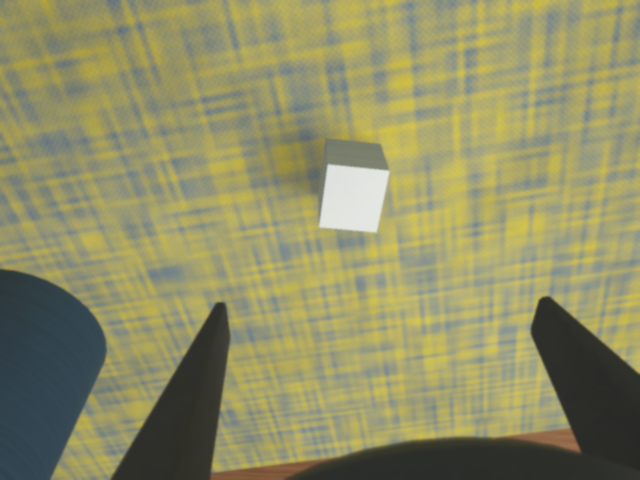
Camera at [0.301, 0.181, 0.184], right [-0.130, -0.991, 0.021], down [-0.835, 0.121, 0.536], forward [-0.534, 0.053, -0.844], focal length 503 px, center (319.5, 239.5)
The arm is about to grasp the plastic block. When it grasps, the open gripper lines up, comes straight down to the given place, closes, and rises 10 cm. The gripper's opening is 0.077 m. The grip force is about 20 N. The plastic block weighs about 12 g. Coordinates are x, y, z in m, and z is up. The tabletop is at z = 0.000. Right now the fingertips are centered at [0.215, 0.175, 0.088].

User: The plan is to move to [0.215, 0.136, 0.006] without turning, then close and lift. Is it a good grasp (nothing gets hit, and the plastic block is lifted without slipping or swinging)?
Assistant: No
